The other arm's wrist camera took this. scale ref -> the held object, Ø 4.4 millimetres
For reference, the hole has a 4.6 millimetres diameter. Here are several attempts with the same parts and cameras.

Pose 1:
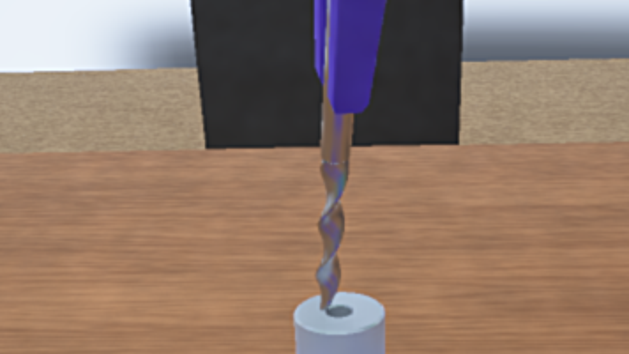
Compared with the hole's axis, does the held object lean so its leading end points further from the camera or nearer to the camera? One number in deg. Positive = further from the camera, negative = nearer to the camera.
+20
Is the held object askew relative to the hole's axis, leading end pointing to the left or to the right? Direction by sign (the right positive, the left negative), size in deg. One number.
-4
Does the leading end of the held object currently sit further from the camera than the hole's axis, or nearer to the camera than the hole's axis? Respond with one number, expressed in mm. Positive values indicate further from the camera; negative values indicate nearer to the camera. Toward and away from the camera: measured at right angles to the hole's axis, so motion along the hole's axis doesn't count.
0
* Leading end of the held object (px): [326, 302]
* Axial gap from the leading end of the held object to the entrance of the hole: 2 mm

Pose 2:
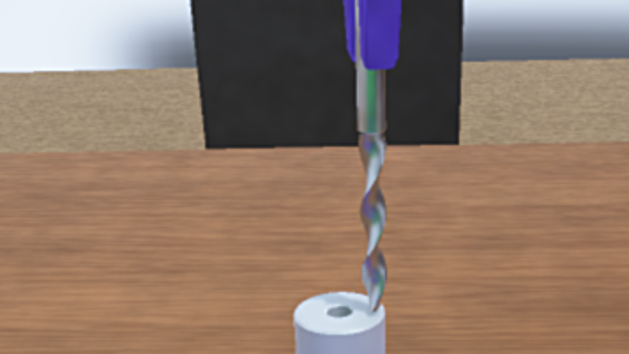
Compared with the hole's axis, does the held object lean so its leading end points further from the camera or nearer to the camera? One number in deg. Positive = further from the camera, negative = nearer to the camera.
0
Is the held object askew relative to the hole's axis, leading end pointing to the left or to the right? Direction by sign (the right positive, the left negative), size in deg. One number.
0
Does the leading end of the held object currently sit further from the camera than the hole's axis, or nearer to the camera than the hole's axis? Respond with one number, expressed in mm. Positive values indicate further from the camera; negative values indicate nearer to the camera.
-1
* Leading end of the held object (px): [374, 306]
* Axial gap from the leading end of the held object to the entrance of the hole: 1 mm

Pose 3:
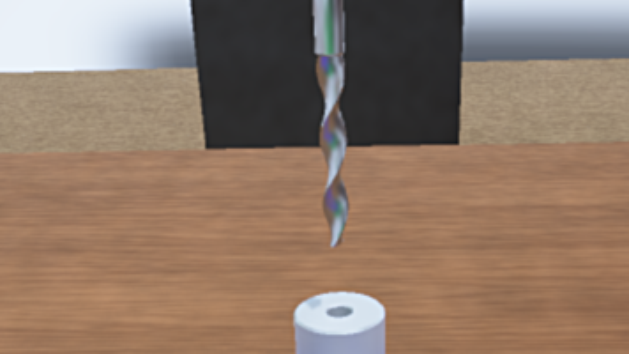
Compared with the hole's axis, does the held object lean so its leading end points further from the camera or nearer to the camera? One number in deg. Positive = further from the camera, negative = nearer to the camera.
0
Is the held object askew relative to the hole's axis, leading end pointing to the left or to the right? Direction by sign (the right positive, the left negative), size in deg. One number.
0
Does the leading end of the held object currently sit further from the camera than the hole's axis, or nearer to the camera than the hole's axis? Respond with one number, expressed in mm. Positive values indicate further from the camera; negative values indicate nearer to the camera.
0
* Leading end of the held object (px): [336, 242]
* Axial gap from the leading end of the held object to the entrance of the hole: 13 mm

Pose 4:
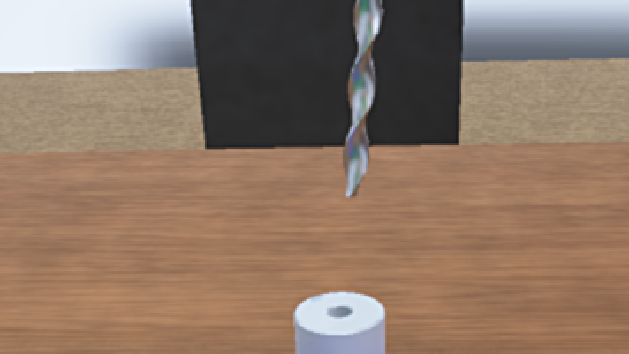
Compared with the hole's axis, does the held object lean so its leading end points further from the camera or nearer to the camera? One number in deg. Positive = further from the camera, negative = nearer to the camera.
-7
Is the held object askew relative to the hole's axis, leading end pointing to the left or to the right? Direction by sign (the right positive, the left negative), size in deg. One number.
-6
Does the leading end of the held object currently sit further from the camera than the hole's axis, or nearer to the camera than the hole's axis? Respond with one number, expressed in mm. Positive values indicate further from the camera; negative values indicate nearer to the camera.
+1
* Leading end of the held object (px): [352, 194]
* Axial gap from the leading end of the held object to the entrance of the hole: 21 mm

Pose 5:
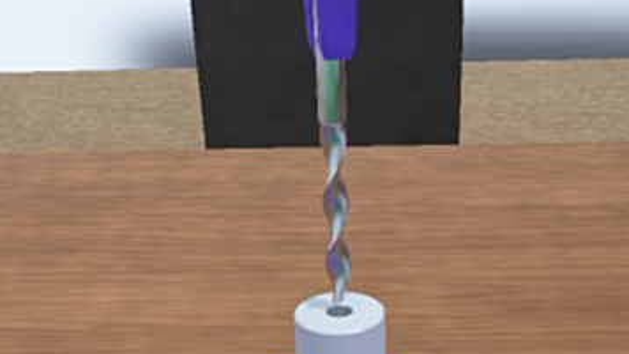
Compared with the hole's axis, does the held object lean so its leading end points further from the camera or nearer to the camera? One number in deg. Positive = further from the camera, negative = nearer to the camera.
0
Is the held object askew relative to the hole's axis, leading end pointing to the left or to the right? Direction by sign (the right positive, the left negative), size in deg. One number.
0
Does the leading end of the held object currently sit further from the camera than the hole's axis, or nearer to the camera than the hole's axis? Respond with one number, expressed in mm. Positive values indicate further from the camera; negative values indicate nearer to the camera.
0
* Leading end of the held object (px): [338, 298]
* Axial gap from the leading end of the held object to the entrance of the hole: 2 mm

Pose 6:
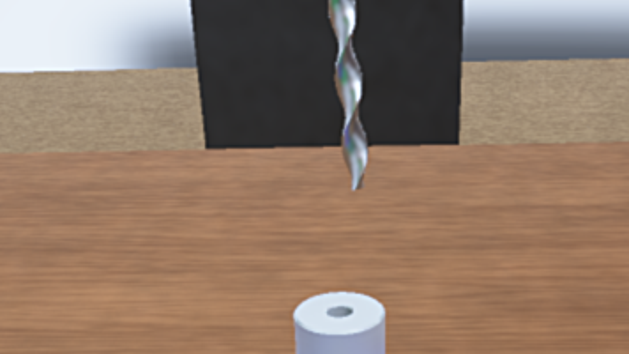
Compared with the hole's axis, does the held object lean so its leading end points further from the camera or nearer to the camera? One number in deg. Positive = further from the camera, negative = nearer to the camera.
-10
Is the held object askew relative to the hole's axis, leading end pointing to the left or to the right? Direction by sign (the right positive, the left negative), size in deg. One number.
+4
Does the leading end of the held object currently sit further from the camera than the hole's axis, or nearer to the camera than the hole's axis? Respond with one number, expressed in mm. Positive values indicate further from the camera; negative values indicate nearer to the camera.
+3
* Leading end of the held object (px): [358, 187]
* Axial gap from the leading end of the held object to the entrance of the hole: 22 mm

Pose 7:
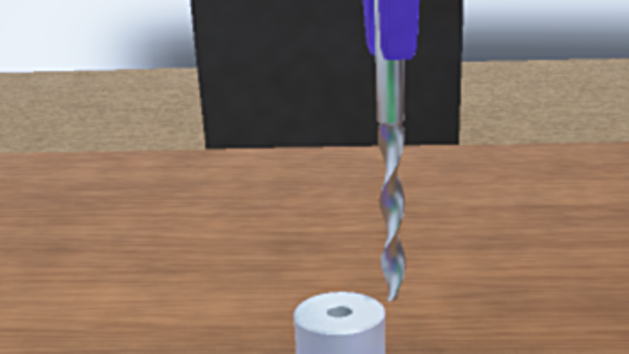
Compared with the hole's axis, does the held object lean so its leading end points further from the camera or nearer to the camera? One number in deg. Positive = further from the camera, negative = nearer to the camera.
-2
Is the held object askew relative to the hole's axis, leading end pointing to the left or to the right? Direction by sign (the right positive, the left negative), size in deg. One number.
+1
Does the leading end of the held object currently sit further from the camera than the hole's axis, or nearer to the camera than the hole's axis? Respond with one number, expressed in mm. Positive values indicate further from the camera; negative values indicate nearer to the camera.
+3
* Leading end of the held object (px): [393, 296]
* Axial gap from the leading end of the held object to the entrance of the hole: 1 mm

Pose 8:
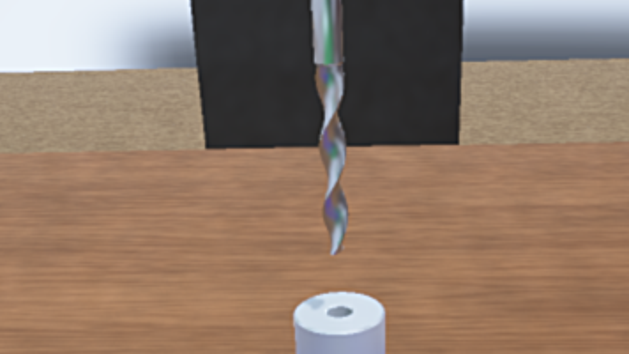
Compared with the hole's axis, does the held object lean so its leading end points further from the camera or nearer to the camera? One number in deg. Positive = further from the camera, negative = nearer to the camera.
0
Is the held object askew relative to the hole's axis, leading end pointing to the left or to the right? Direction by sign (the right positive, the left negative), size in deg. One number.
0
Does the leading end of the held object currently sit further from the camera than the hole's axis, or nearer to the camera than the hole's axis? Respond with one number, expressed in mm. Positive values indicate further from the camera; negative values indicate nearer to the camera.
0
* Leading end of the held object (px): [336, 250]
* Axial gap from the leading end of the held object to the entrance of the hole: 12 mm
